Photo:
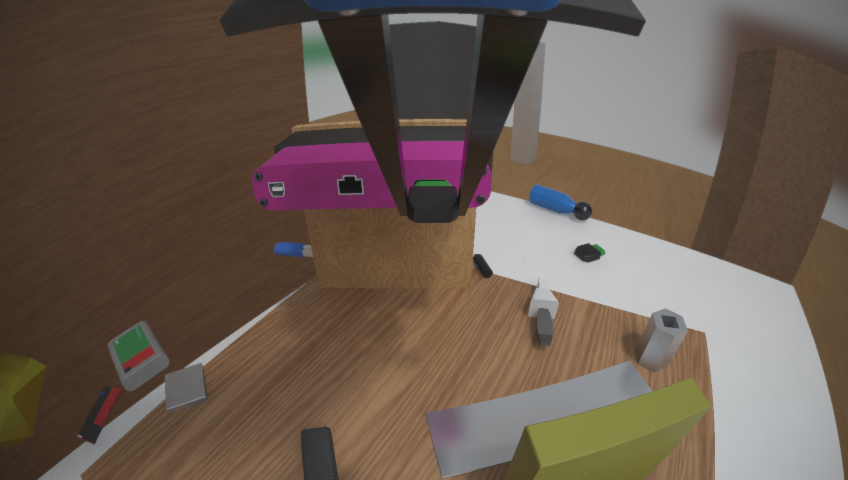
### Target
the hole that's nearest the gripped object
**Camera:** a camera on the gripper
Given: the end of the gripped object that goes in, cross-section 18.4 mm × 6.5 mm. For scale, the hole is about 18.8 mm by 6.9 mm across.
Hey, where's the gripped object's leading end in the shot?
[432, 187]

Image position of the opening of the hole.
[431, 185]

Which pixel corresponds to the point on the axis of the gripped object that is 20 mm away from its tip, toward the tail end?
[432, 203]

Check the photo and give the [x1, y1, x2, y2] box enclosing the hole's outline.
[413, 179, 448, 191]

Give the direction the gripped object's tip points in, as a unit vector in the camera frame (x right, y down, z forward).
[0.00, -0.53, 0.85]

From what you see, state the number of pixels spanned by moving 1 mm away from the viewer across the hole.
1.8

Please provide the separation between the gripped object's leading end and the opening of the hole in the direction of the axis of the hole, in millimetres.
8.2

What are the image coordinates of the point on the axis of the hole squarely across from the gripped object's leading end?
[431, 191]

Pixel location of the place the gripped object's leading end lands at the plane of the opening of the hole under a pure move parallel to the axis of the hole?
[432, 181]

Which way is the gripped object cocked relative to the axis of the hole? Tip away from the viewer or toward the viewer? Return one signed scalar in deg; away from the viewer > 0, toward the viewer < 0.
0

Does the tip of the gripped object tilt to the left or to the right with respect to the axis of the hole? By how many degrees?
0°

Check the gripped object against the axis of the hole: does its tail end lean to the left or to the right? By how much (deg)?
0°

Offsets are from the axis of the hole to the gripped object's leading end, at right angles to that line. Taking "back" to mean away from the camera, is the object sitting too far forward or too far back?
too far forward

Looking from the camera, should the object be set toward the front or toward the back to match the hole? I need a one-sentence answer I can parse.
It should be set toward the back.

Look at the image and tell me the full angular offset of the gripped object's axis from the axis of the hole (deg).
0

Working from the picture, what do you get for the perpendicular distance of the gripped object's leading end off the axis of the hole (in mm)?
2.7
